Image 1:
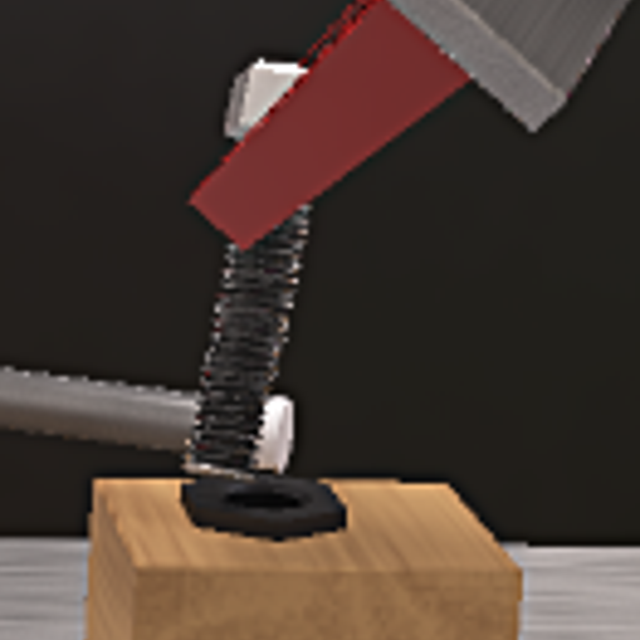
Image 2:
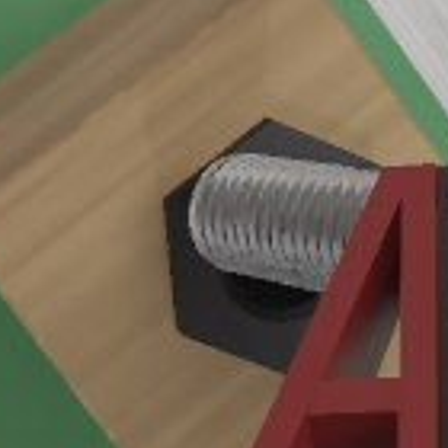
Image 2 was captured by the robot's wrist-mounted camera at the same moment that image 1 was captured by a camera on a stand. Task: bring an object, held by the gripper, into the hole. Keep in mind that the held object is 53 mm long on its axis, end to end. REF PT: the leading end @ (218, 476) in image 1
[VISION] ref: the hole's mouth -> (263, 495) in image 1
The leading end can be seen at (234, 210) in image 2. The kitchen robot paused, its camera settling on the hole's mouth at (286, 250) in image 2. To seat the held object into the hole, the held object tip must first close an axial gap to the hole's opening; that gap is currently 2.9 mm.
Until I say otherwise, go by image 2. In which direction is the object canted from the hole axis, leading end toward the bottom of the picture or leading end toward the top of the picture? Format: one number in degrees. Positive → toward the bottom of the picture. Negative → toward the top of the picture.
1
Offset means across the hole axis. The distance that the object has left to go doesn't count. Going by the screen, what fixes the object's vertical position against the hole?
Bring it lower
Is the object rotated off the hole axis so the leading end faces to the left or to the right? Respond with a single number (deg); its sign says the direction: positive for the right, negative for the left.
-22
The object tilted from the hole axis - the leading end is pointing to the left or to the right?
Left
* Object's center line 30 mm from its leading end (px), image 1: (266, 247)
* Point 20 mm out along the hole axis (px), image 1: (273, 342)
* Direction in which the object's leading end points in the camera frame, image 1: [-0.21, 0.95, -0.23]
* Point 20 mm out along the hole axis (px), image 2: (349, 294)
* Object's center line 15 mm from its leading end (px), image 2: (342, 230)
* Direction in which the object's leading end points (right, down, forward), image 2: [-0.64, 0.08, 0.76]
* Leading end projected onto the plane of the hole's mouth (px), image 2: (227, 205)
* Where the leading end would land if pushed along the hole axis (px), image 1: (216, 498)
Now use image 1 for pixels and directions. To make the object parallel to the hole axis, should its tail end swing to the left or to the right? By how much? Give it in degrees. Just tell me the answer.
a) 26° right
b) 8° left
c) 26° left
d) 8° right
b
